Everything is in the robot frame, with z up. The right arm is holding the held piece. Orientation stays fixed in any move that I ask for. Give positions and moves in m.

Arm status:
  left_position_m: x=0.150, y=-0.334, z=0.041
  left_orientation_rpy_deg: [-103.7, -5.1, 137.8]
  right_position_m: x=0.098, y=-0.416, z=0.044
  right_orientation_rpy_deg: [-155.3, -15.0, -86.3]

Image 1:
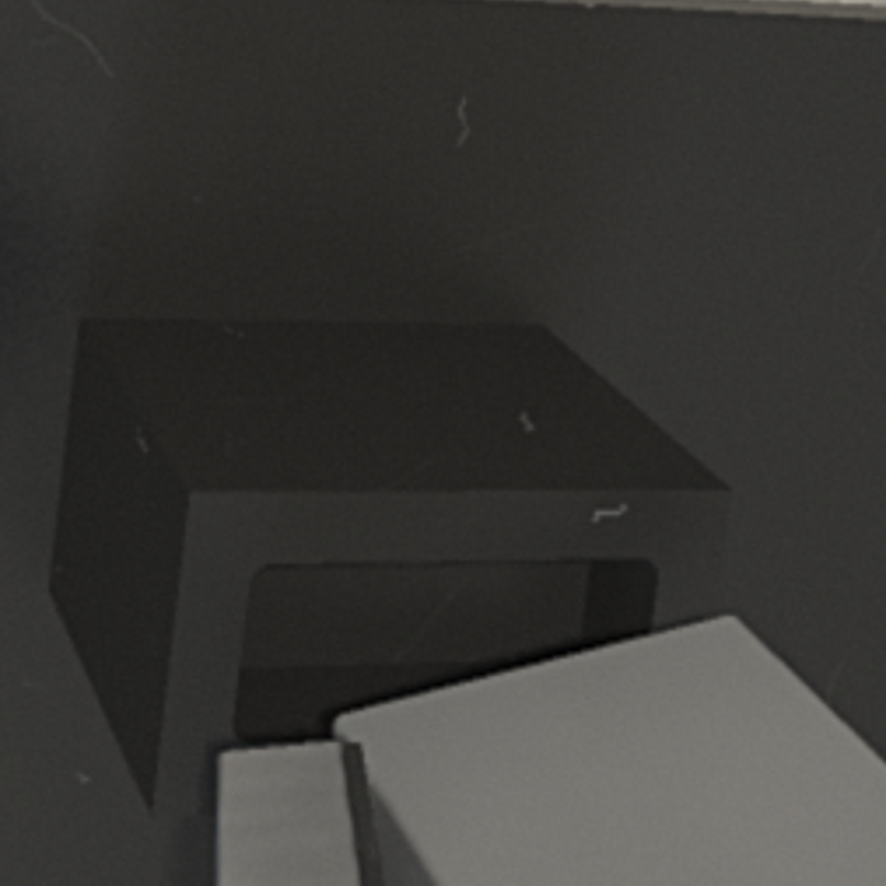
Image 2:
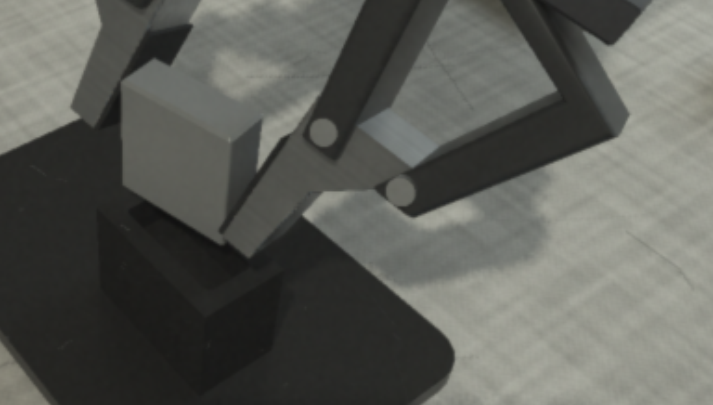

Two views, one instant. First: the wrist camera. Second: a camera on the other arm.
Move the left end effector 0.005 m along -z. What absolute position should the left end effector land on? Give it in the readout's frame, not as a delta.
x=0.150, y=-0.334, z=0.036
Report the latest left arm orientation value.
[-103.7, -5.1, 137.8]
